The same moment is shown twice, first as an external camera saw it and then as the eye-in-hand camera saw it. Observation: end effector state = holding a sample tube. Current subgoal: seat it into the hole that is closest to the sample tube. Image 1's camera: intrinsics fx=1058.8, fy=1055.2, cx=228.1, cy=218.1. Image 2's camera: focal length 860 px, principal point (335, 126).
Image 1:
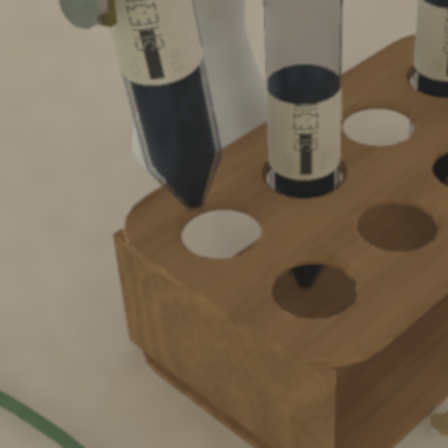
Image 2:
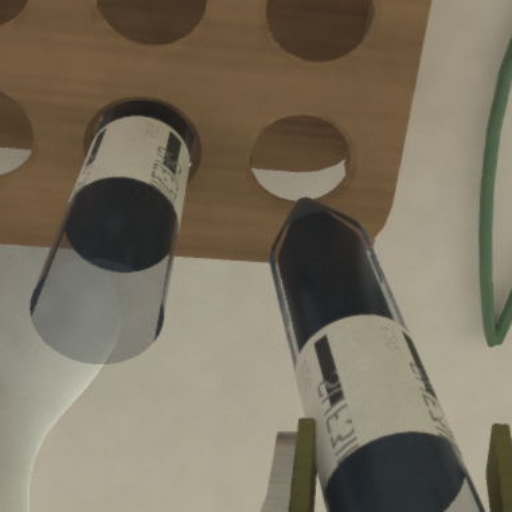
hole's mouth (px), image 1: (221, 228)
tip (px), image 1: (194, 205)
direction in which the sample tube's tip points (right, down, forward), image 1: [0.14, 0.70, 0.70]
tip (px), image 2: (304, 207)
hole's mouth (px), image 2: (300, 163)
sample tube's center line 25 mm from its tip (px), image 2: (329, 281)
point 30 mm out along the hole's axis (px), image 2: (307, 247)
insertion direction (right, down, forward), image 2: [-0.07, -0.44, 0.90]
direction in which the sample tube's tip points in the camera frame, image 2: [-0.20, -0.44, 0.88]
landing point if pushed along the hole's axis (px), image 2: (303, 196)
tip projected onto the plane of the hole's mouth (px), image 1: (196, 218)
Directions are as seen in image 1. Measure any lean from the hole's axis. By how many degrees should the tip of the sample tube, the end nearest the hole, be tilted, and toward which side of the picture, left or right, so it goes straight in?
5° to the left
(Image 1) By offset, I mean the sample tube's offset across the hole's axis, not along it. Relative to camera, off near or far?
Far
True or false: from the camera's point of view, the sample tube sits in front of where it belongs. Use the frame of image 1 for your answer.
False
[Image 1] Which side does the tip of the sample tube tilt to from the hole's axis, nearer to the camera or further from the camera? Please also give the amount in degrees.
5° further
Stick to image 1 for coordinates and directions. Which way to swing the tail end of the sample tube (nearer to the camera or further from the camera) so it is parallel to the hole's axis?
further
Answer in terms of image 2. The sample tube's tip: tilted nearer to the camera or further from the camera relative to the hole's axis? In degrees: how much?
1° nearer
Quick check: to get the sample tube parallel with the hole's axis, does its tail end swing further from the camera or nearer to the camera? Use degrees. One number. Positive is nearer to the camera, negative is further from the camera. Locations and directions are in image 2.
1
